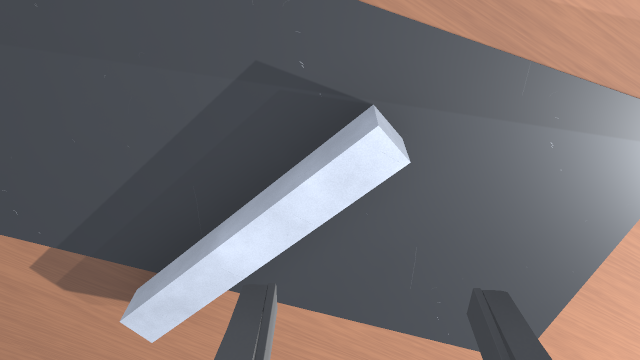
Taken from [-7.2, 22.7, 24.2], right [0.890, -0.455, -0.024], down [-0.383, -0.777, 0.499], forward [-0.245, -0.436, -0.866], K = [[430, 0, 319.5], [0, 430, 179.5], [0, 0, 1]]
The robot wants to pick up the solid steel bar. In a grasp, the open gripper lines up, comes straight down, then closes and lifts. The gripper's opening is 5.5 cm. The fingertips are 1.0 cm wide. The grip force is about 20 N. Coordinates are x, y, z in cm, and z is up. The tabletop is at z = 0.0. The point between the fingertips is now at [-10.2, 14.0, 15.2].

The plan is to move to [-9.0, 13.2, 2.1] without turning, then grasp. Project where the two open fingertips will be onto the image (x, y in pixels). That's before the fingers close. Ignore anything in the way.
[329, 124] and [428, 126]

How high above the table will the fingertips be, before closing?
2.1 cm

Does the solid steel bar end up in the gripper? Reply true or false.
false

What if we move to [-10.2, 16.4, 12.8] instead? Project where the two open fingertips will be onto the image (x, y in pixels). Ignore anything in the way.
[247, 190] and [425, 194]

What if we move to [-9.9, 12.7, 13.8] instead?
[310, 287] and [480, 291]

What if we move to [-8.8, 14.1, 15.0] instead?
[318, 272] and [515, 277]

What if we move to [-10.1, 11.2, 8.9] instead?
[325, 233] and [450, 236]
